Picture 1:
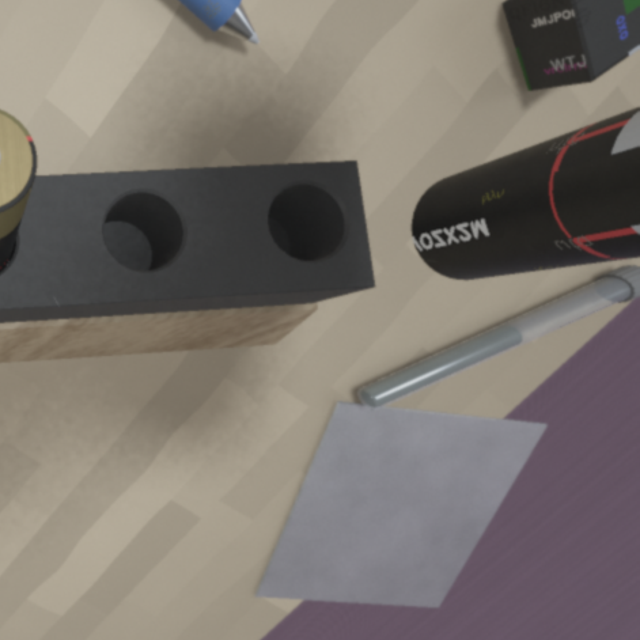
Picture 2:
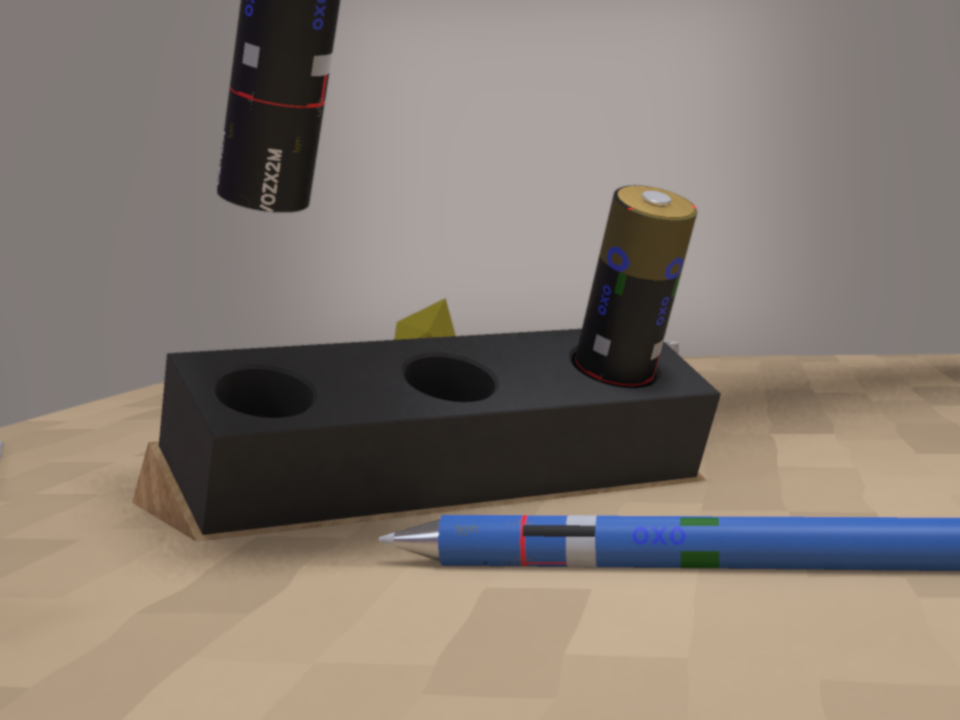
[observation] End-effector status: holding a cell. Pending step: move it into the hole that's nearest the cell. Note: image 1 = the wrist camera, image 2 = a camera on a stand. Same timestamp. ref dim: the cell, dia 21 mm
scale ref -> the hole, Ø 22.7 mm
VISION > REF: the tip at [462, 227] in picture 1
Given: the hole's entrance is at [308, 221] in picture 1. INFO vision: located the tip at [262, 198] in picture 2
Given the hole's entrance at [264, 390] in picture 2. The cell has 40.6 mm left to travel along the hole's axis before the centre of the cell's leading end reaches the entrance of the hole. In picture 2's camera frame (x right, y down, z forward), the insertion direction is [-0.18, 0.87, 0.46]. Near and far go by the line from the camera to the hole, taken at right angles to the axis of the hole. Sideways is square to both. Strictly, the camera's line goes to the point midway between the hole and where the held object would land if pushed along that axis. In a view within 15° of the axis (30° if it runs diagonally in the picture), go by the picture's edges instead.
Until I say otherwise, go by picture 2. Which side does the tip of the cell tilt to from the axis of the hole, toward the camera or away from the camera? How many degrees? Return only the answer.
6° toward
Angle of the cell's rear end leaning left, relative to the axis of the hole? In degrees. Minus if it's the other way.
-1
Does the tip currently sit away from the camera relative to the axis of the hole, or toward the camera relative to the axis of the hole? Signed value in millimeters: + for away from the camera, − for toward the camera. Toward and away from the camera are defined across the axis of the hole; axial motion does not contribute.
15.0
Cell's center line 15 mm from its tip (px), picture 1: [550, 205]
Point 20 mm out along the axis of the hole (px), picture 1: [366, 192]
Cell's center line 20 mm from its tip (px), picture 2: [275, 112]
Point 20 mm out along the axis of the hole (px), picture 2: [274, 313]
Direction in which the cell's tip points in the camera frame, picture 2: [-0.19, 0.92, 0.35]
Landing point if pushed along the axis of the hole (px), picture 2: [244, 356]
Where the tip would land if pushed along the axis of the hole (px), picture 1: [315, 276]
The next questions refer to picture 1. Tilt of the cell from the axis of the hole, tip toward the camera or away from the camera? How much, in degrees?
5° away
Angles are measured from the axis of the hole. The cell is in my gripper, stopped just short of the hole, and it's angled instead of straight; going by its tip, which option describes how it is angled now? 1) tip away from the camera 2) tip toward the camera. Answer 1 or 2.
1
